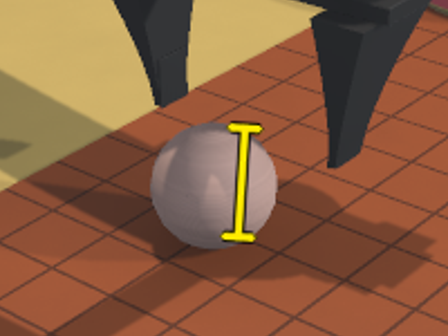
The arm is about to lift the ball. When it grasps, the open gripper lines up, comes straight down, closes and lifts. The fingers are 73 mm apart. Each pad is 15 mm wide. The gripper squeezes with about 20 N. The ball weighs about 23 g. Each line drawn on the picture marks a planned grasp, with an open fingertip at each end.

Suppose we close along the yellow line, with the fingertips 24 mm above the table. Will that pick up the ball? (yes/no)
yes
